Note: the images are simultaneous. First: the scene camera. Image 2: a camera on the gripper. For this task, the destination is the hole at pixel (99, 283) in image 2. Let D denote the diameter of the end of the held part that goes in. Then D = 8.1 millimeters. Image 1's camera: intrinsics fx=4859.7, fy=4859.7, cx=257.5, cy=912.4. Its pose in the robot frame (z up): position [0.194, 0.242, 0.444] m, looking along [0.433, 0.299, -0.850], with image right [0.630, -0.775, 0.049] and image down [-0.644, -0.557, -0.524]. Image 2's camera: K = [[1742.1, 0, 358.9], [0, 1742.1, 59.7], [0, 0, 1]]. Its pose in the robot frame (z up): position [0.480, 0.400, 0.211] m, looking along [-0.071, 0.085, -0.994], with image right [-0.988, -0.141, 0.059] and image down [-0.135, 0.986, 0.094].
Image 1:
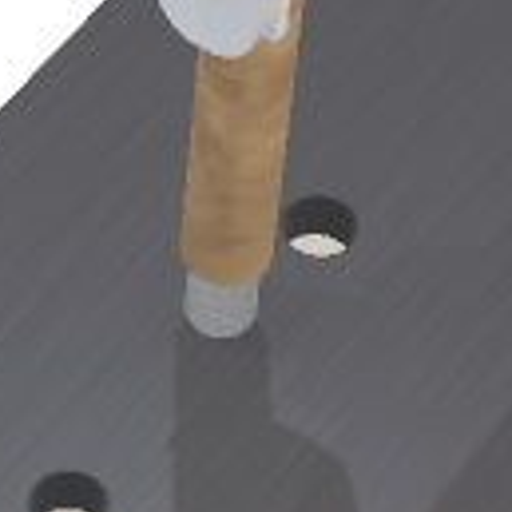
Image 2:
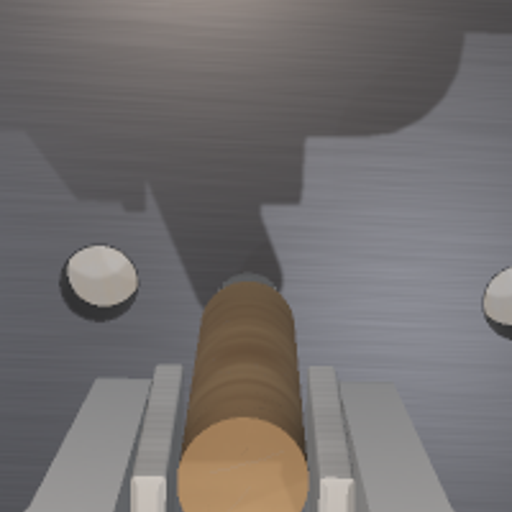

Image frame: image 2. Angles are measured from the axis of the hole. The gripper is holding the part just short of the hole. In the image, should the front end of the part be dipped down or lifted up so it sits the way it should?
up
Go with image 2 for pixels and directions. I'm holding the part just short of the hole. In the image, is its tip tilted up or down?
Down
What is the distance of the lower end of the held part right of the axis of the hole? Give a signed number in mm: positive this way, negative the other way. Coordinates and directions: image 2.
17.2
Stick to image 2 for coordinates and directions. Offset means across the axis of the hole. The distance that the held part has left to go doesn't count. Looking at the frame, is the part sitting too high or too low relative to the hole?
Too low
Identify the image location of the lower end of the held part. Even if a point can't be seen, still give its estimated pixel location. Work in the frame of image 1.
(220, 310)
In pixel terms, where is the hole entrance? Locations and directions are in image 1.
(319, 224)
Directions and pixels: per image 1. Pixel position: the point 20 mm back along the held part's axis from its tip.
(232, 198)
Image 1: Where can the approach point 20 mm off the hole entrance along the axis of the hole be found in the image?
(330, 108)
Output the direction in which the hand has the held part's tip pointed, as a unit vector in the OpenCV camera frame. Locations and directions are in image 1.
[-0.07, 0.51, 0.86]
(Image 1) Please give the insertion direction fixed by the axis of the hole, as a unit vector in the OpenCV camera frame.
[-0.05, 0.52, 0.85]
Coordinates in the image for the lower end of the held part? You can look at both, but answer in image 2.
(248, 306)
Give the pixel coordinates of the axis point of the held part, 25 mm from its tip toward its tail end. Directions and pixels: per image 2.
(246, 357)
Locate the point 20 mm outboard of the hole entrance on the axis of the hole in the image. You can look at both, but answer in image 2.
(82, 325)
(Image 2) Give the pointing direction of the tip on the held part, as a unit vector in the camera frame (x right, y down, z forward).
[-0.06, -0.07, 1.00]
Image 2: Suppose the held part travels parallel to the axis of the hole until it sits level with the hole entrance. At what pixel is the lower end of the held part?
(248, 306)
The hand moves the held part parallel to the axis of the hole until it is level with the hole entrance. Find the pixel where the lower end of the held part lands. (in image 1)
(220, 312)
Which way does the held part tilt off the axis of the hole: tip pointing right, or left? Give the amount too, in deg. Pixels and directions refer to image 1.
Left, 1.4 degrees
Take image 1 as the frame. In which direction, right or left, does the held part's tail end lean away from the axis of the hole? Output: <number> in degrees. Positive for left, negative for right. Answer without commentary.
-1.4
